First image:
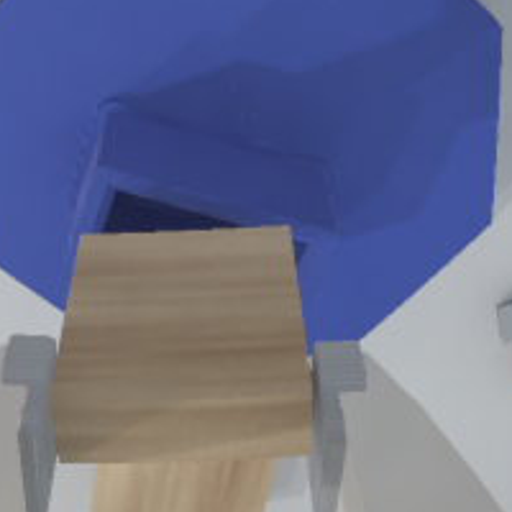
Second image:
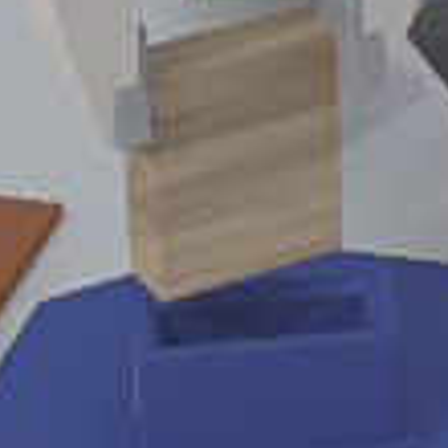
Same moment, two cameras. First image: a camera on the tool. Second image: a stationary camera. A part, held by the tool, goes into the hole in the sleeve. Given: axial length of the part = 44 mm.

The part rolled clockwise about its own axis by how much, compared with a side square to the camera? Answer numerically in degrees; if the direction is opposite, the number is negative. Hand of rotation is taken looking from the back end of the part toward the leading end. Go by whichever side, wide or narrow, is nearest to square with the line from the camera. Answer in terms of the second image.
-26.5
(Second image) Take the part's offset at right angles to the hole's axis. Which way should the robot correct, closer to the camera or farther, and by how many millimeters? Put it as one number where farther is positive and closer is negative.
-3.0 mm
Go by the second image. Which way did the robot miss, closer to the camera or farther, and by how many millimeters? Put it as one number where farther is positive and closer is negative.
+3.0 mm
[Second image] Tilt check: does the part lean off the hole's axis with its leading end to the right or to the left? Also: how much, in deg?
0.2° right
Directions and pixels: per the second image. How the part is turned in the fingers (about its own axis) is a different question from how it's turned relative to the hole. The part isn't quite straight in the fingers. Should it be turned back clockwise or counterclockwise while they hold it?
It should be turned back clockwise, 4.6 degrees.
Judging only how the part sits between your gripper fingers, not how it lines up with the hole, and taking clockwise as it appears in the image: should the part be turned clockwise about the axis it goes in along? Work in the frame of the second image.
Yes
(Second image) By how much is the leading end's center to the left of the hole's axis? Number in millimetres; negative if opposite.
4.3
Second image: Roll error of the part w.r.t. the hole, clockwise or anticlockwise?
Anticlockwise
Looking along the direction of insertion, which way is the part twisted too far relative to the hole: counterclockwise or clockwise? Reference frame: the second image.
counterclockwise
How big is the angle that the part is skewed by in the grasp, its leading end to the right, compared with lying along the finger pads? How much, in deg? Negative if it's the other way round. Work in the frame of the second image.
0.2
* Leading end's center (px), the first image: (186, 260)
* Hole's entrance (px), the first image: (202, 252)
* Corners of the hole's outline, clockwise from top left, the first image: (115, 194), (309, 248), (283, 305), (94, 253)
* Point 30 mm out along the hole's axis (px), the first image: (202, 353)
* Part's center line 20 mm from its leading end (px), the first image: (185, 329)
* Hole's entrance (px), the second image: (263, 311)
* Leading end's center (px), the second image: (237, 259)
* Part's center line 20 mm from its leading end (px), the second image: (233, 162)
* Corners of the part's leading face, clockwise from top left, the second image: (131, 271), (309, 218), (343, 247), (162, 303)
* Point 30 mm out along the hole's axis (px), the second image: (258, 167)
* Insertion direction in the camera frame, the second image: [0.03, 0.87, 0.49]
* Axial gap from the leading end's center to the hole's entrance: 9.3 mm
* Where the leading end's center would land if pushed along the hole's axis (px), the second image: (239, 303)
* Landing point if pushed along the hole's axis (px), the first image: (187, 232)
